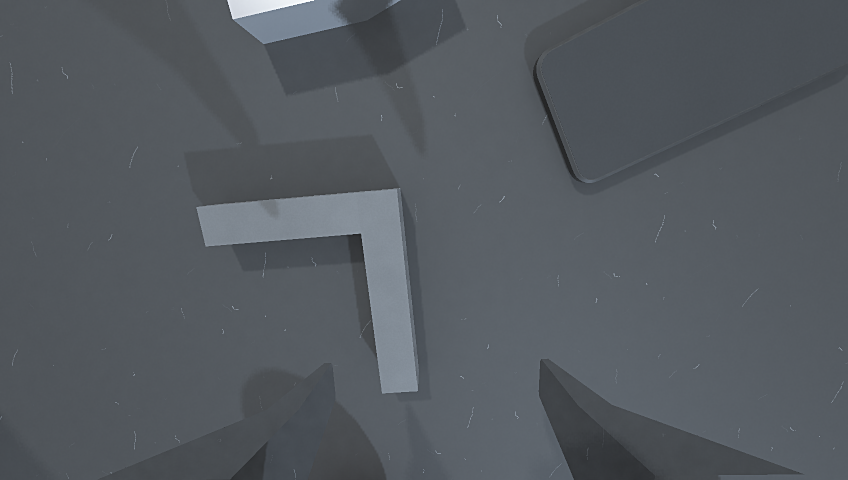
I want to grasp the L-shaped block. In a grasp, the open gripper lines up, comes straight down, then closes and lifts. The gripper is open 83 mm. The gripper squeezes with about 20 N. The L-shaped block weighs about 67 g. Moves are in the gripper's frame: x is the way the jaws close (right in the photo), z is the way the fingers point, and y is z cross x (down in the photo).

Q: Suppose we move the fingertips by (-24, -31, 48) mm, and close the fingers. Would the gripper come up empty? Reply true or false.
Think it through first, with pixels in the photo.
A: Open fingertips: (312, 272) and (466, 268)
Their height above the table: 15 mm
Way in: clear.
The fingers overlap it by 3 mm from their tips.
Width at the pads: 21 mm
Once gripped, the pads press on it head-on.
Weight: about 67 g
Center of mass: (348, 262), 22 mm horizontally from the middle of where it's gripped
The pads can hold that.
Answer: false

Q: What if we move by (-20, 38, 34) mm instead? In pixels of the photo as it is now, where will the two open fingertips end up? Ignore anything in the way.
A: (324, 400) and (476, 398)

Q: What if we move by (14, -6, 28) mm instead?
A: (379, 330) and (549, 327)

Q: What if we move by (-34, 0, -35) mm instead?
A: (184, 459) and (464, 456)
